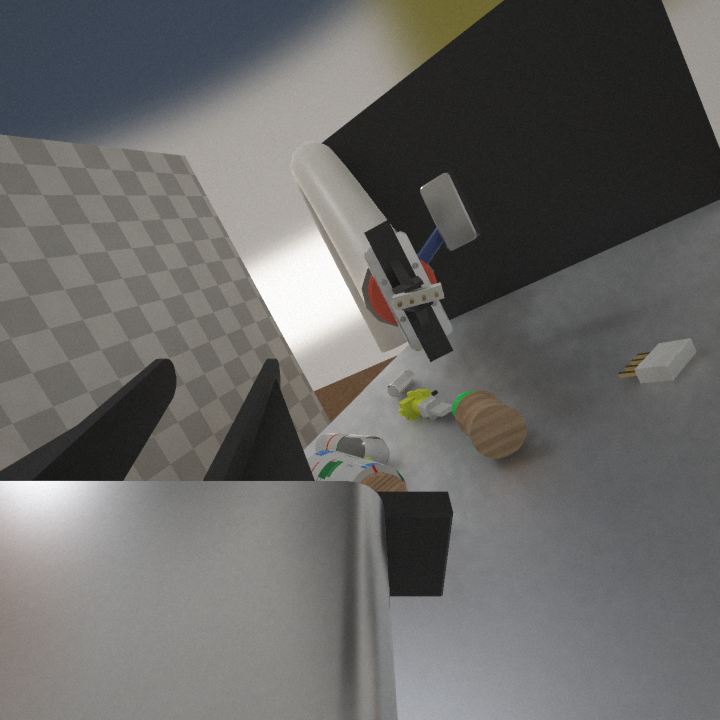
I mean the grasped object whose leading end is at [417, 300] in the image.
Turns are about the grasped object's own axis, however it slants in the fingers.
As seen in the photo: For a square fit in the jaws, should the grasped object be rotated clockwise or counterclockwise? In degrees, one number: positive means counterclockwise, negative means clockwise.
+12

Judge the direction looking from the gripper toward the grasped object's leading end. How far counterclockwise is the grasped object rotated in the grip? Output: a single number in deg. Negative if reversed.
+12

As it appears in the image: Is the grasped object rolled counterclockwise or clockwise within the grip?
Clockwise
